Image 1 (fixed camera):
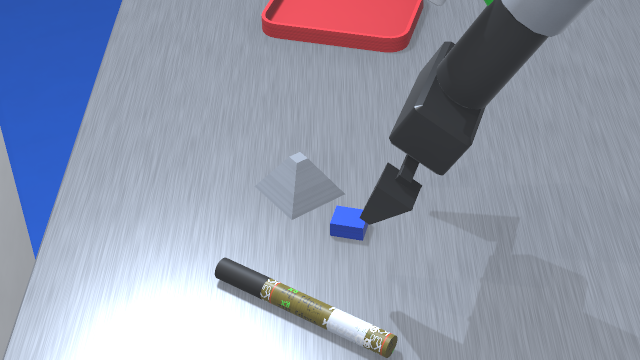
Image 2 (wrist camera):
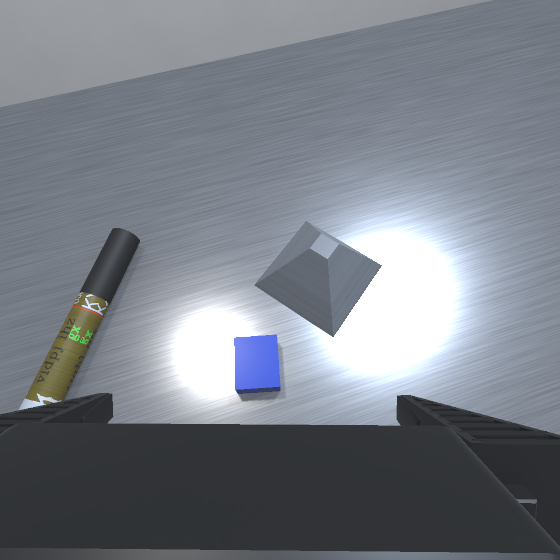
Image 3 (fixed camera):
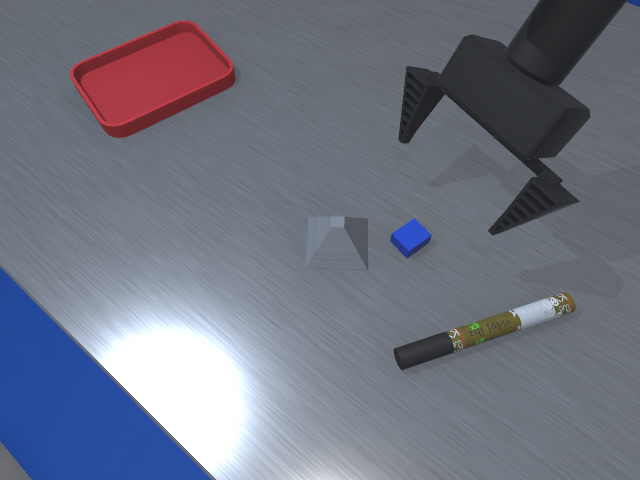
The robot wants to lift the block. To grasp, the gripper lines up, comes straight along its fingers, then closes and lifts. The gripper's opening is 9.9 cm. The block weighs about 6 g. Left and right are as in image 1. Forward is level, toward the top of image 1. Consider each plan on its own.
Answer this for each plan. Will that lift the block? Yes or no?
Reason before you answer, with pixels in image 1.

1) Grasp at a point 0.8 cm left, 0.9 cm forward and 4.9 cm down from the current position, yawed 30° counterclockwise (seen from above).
Open fingertips: (358, 177) and (390, 261)
Their height above the table: 0.8 cm
Way in: clear.
The fingers overlap it by 0.2 cm from their tips.
They only catch its edge, so the first finger pushes it aside.
Answer: No

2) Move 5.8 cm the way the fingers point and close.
Open fingertips: (327, 261) and (366, 180)
Their height above the table: 0.7 cm
Way in: clear.
The fingers overlap it by 0.8 cm from their tips.
Width at the pads: 2.1 cm
Once gripped, the pads press on it head-on.
Weight: about 6 g
Center of mass: (349, 223)
The pads can hold that.
Answer: Yes

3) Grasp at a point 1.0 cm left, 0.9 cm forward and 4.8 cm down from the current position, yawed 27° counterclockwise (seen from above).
Open fingertips: (359, 177) and (383, 261)
Their height above the table: 0.9 cm
Way in: clear.
The fingers overlap it by 0.2 cm from their tips.
They meet a corner or a slope.
That's too steep for friction to hold.
Answer: No

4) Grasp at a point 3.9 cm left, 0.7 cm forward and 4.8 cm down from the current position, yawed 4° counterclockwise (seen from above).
Open fingertips: (316, 262) and (347, 178)
Their height above the table: 1.0 cm
Way in: clear.
The fingers overlap it by 0.5 cm from their tips.
Width at the pads: 2.1 cm
Once gripped, the pads press on it head-on.
Weight: about 6 g
Center of mass: (349, 223)
The pads can hold that.
Answer: Yes

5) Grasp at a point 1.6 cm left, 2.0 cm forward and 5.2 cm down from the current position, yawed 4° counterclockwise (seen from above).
Open fingertips: (346, 254) and (375, 173)
Their height above the table: 0.5 cm
Way in: clear.
The fingers overlap it by 1.0 cm from their tips.
Width at the pads: 2.2 cm
Once gripped, the pads press on it head-on.
Weight: about 6 g
Center of mass: (349, 223)
The pads can hold that.
Answer: Yes

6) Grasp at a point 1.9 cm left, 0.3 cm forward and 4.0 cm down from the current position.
Open fingertips: (338, 257) and (376, 174)
Their height above the table: 1.7 cm
Way in: clear.
Between the pads: nothing. They close 0.3 cm short of it.
Answer: No
